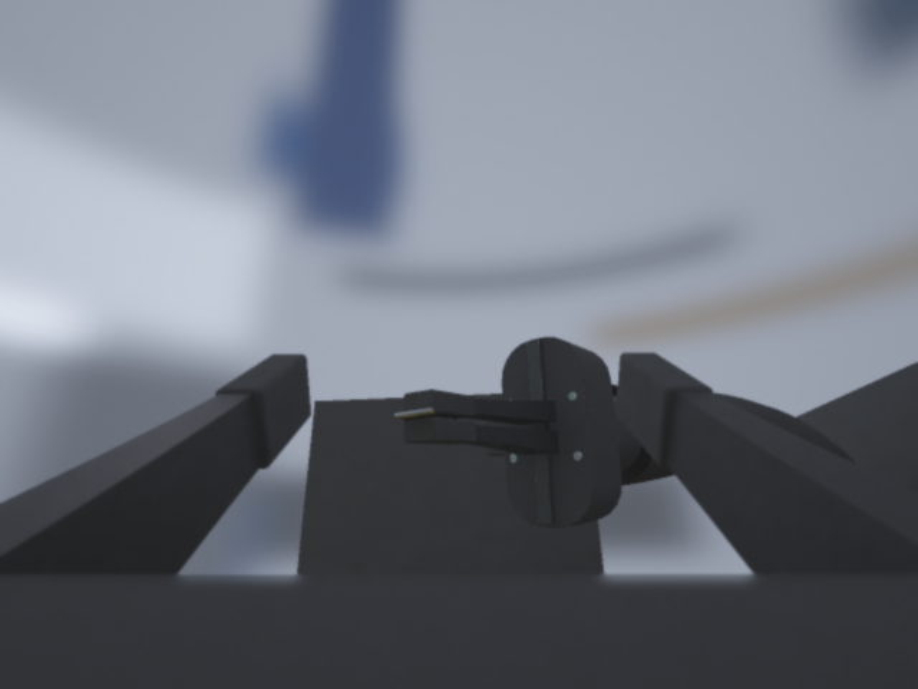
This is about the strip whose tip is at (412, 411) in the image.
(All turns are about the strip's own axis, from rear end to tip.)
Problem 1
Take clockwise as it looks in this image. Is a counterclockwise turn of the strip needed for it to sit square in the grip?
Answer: No
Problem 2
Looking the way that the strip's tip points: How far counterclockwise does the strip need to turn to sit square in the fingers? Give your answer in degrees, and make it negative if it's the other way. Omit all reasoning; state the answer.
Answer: 7
